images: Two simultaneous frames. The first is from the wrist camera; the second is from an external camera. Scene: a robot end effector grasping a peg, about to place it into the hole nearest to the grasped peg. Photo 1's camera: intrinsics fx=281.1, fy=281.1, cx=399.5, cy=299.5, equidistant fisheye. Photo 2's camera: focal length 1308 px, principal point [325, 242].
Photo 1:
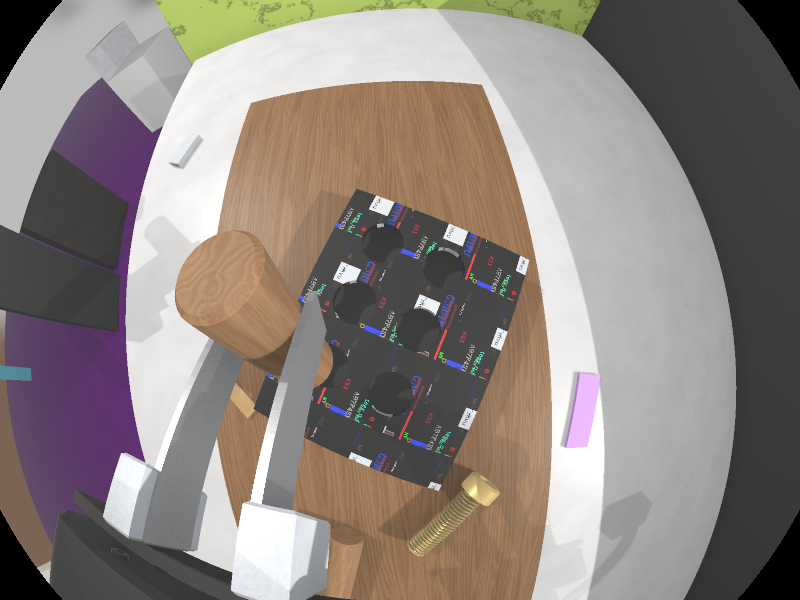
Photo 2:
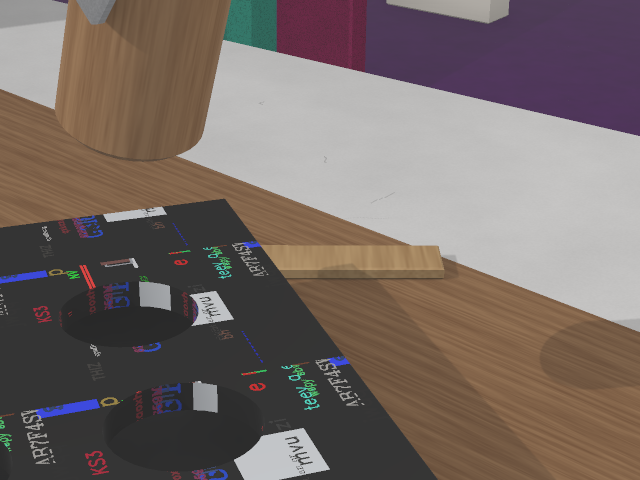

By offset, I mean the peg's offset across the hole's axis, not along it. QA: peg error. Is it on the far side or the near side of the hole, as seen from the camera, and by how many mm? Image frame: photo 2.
Near side, 3.1 mm
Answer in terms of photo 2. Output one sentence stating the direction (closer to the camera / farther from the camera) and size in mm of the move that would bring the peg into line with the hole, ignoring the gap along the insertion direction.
Move it 3.1 mm farther from the camera.
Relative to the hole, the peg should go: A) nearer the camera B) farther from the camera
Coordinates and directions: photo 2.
B
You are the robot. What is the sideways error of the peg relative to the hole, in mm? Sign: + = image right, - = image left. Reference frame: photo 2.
+2.2 mm
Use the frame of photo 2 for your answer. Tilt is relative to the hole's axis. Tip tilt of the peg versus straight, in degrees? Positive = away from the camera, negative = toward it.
+14°
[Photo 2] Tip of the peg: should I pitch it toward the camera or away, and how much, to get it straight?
Toward, 14°
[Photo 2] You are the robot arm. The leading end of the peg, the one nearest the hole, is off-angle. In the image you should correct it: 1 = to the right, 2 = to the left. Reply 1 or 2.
1
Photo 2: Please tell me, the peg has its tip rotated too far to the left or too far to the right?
Too far to the left.
